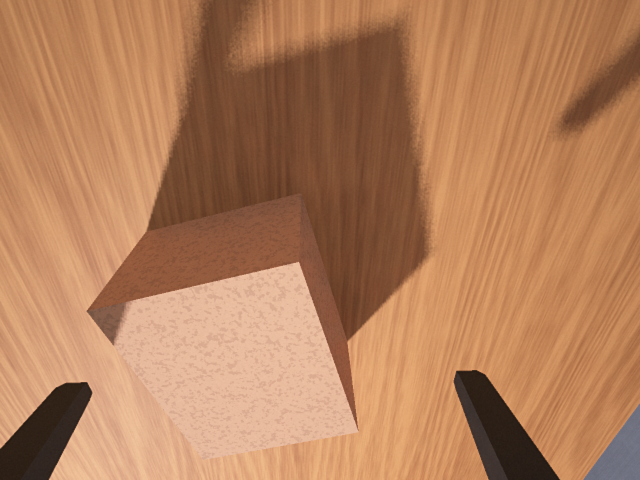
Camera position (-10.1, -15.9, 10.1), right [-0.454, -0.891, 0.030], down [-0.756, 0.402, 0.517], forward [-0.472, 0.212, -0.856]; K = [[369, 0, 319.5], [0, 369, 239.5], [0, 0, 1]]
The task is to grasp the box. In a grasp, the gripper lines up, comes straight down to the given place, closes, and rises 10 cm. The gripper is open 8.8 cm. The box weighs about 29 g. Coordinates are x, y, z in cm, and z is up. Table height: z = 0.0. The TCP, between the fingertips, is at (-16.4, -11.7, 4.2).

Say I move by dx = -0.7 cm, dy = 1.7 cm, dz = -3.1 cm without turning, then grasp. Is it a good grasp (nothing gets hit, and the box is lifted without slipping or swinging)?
Yes
